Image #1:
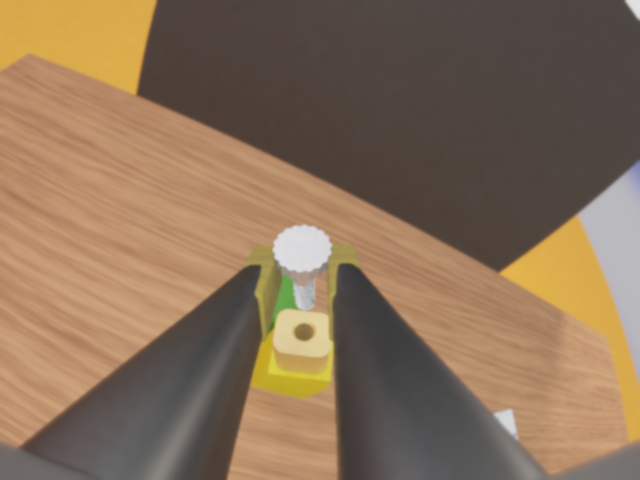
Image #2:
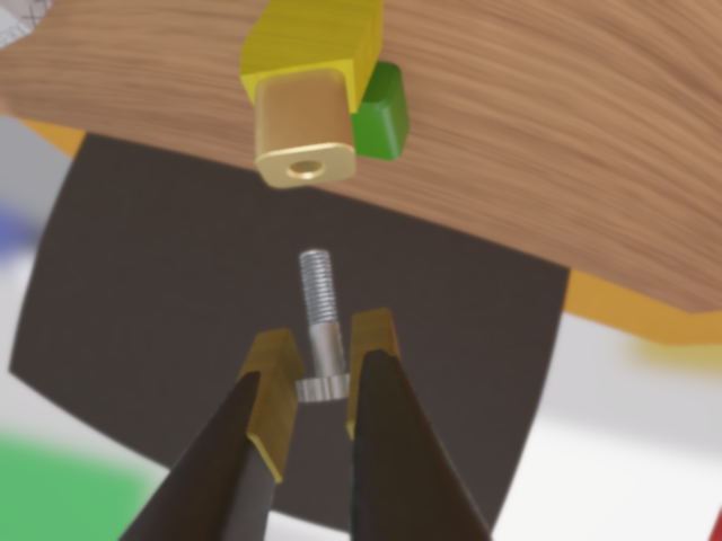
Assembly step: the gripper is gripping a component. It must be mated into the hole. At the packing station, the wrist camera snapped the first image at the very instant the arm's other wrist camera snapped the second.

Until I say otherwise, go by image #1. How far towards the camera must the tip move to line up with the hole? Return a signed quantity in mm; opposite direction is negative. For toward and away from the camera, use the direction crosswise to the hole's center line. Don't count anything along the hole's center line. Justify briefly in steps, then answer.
Image #1: tip at (305, 302), hole at (304, 330)
Image #2: tip at (314, 254), hole at (306, 169)
Let g be the gap along the axis, d the offset away from image #1's camera, and s the offset to the right in image #1
s ≈ 0.0 mm
In image #1 it looks 11.8 mm out along the axis: 0.44 g + 0.9 d = 11.8
In image #2 it looks 22.8 mm out along the axis: 0.9 g + 0.42 d + 0.09 s = 22.8
Solving: g = 24.9 mm, d = 0.9 mm
Final answer: 0.9

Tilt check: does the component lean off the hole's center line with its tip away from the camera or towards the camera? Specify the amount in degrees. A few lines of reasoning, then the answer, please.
Tip at (305, 302)
30 mm back along its center line: (302, 261)
If it were straight, that would be at (306, 258)
The difference has a component of 3.2 px towards the camera
At about 2.3 px/mm, that's 3.2 / 2.3 = 1.4 mm
Its rear end leans asin(1.4 / 30) = 3° that way, so its tip points away from the camera
Final answer: Away, 3 degrees

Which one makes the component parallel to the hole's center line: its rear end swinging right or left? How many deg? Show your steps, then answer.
Tip at (305, 302)
30 mm back along its center line: (302, 261)
If it were straight, that would be at (306, 258)
The difference has a component of 3.9 px left
At about 2.9 px/mm, that's 3.9 / 2.9 = 1.3 mm
Its rear end leans asin(1.3 / 30) = 2° that way, so its tip points right
Final answer: Right, 2 degrees
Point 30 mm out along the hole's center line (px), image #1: (305, 298)
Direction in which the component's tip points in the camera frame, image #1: [-0.02, 0.63, 0.78]
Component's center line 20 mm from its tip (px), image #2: (324, 327)
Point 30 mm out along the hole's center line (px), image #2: (314, 272)
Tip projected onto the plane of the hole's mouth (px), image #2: (307, 171)
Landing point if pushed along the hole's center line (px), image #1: (304, 328)
